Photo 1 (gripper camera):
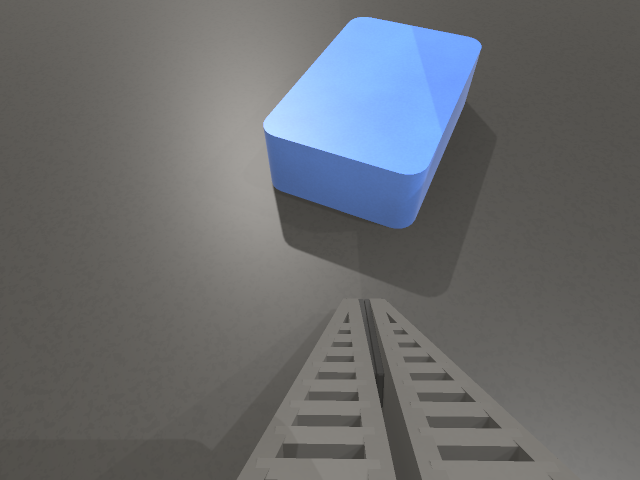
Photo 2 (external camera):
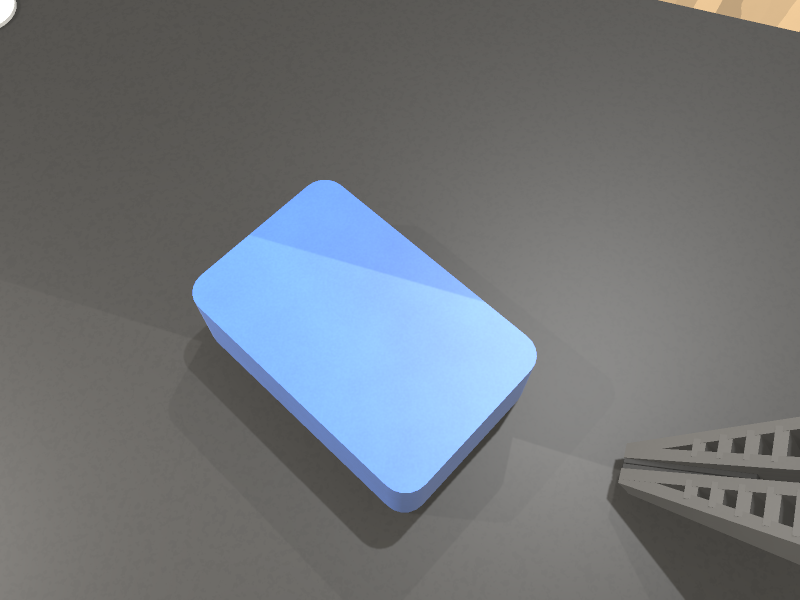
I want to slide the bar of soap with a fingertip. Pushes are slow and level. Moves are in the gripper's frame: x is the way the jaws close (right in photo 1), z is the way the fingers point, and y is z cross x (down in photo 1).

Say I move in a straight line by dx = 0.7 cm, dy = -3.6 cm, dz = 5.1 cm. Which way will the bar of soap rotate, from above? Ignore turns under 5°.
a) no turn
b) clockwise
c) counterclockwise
a
